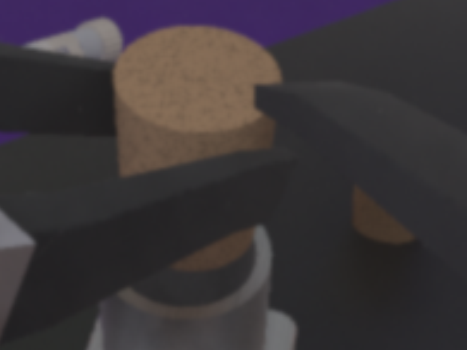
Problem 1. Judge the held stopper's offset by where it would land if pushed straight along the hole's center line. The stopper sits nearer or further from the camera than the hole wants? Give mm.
Further, 3 mm.
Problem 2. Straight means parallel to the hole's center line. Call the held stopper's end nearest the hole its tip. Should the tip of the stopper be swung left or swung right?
It should be swung right.
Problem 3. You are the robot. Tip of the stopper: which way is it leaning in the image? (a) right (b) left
b
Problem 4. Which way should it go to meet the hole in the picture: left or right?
Left
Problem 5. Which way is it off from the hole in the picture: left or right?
Right
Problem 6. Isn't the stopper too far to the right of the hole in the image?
Yes
